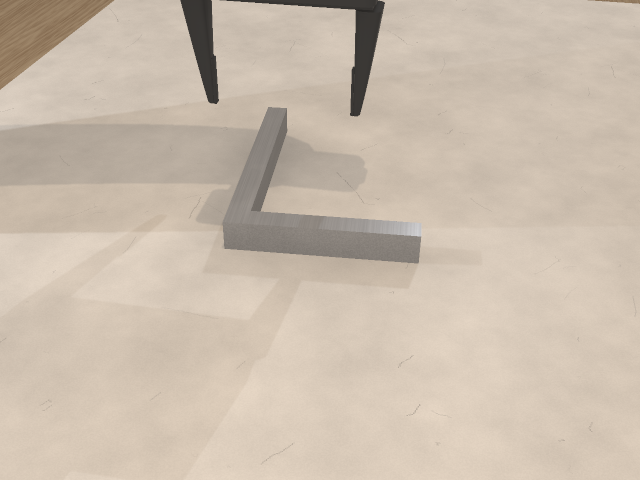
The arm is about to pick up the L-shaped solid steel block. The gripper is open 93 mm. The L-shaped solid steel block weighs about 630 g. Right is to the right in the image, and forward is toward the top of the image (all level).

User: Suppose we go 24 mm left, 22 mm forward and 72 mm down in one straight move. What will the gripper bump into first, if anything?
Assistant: The table
